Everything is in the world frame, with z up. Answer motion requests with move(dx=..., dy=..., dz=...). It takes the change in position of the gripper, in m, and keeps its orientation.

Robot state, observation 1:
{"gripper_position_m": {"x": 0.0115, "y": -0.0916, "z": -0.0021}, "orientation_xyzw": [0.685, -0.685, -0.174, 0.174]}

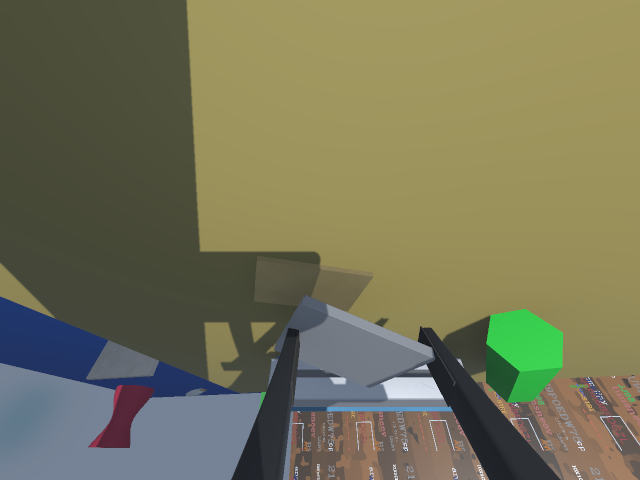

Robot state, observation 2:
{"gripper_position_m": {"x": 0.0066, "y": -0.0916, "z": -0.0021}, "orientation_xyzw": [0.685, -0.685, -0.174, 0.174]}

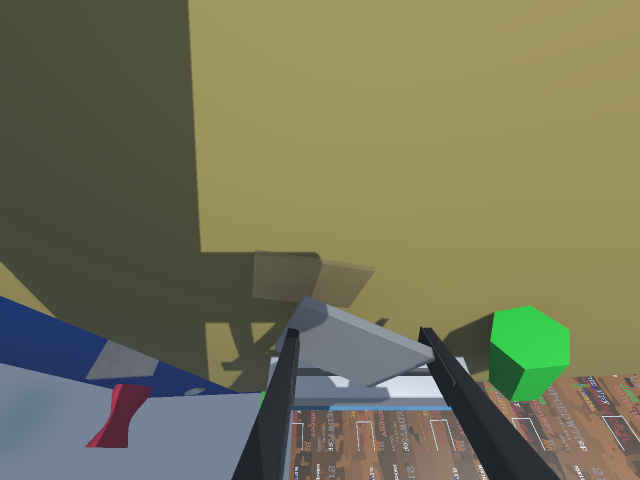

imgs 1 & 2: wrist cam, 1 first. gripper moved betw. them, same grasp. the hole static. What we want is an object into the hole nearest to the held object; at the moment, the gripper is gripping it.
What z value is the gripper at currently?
-0.0021 m
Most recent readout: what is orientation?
[0.685, -0.685, -0.174, 0.174]
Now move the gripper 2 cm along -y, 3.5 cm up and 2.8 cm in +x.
move(dx=0.0280, dy=-0.0200, dz=0.0350)
